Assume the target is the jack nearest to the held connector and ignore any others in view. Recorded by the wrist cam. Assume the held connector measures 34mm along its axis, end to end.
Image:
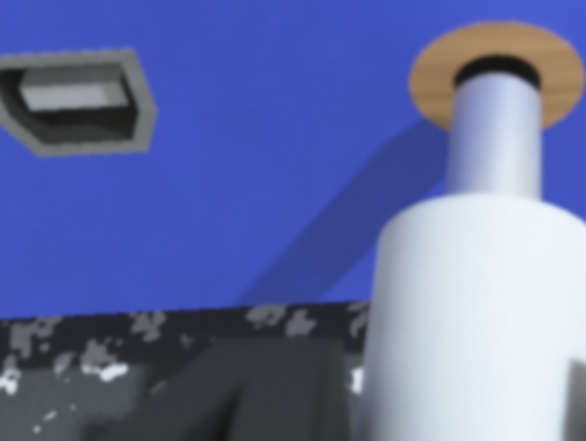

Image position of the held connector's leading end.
[497, 92]

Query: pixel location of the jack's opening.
[496, 83]

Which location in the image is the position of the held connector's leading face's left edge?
[467, 91]

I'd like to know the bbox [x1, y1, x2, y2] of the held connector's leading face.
[467, 73, 527, 110]

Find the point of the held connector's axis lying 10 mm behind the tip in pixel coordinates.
[490, 237]

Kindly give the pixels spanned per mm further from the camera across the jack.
10.3

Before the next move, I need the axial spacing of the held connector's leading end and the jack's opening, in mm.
1.3

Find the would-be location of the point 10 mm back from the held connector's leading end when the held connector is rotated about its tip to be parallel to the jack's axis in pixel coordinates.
[504, 230]

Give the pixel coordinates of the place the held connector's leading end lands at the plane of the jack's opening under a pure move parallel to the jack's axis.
[496, 75]

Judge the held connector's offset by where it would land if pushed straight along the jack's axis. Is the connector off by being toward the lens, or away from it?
Toward the lens, 0.7 mm.

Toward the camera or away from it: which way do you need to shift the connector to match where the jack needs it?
Away

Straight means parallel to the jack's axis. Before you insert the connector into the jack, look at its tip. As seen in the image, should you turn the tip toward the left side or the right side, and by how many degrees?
The left side, 5 degrees

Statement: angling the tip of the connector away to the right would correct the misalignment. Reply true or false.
false

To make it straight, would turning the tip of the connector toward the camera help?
No
